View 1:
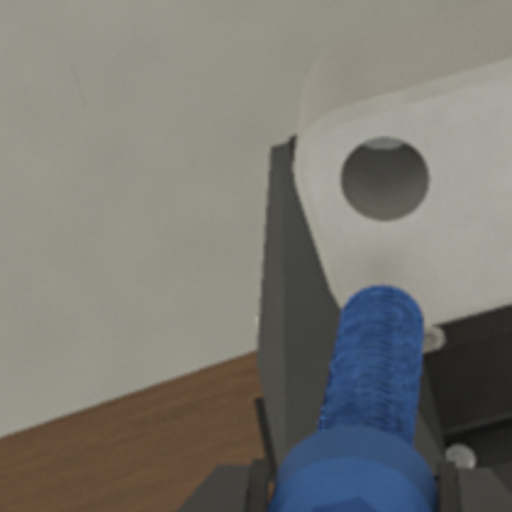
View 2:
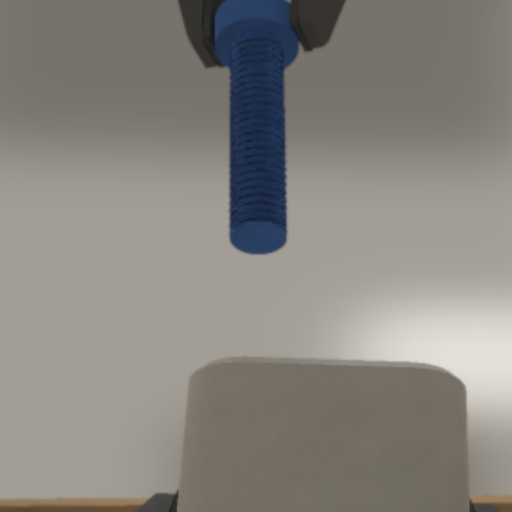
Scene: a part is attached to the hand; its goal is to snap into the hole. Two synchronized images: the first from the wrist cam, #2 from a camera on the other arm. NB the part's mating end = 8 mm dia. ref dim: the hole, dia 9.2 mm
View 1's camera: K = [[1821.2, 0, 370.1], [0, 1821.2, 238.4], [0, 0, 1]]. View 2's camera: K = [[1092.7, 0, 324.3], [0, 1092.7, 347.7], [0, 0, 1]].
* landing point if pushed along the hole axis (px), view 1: (381, 236)
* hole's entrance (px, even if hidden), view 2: (267, 409)
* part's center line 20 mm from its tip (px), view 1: (367, 419)
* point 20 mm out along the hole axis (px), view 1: (386, 252)
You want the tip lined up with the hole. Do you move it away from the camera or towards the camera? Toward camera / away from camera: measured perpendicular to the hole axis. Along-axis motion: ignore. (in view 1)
towards
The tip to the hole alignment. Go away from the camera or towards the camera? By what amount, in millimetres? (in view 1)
6.2 mm towards
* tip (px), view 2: (258, 240)
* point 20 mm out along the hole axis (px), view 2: (275, 274)
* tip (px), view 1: (382, 322)
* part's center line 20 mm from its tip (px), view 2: (257, 120)
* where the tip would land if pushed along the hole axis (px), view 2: (248, 391)
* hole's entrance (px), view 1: (384, 179)
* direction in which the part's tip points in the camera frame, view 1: [0.07, -0.36, 0.93]
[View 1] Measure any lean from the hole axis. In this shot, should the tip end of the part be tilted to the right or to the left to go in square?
It should be tilted to the left.
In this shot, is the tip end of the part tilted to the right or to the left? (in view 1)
It's tilted to the right.
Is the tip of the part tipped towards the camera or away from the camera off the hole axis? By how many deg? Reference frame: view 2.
1.9° towards
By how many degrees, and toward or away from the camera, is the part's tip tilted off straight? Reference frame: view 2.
1.9 degrees, toward the camera.
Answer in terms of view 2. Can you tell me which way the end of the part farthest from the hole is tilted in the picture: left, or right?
Left
